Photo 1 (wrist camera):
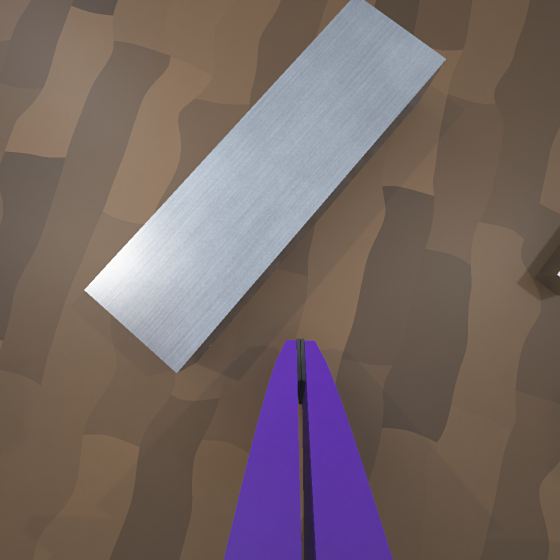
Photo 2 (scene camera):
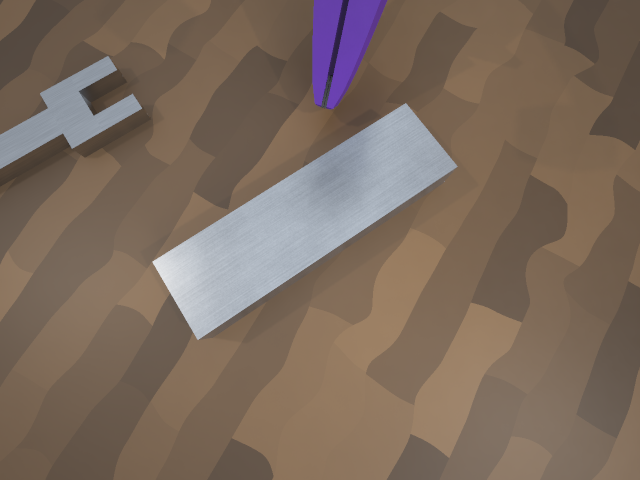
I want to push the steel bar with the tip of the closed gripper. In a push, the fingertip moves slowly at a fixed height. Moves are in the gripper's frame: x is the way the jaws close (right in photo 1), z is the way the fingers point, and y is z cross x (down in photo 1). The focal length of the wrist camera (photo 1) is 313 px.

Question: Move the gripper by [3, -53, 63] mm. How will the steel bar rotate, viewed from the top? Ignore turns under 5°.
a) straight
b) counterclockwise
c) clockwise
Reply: b

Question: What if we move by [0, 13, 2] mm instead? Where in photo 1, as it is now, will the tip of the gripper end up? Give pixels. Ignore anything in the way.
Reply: [297, 365]

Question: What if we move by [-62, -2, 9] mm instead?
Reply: [143, 324]
